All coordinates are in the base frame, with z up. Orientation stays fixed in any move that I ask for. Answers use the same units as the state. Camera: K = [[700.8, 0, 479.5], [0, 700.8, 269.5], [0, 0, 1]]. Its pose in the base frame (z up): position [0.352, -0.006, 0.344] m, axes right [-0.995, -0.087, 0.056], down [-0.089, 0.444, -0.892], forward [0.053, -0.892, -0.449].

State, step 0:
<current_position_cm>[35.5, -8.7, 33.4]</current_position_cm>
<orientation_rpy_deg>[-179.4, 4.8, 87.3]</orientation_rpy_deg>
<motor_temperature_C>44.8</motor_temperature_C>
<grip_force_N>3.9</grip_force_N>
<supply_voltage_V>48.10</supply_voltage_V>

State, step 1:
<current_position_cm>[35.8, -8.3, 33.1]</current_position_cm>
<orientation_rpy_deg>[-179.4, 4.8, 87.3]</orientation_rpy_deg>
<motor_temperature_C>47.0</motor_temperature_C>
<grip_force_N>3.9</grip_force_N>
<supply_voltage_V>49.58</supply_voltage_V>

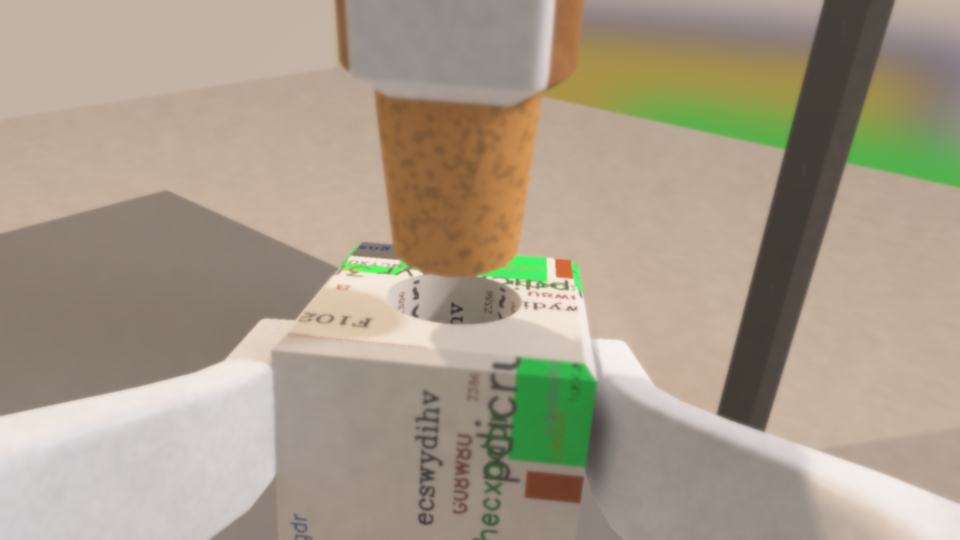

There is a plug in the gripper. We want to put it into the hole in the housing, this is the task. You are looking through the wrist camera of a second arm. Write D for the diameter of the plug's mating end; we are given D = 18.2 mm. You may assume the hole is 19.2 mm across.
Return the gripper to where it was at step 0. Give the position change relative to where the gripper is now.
[-0.3, -0.4, 0.3]

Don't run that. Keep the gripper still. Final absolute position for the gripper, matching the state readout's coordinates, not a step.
[35.8, -8.3, 33.1]

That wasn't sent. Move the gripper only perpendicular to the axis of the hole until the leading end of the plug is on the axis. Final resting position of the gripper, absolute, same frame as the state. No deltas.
[35.9, -9.2, 33.0]

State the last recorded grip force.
3.9 N
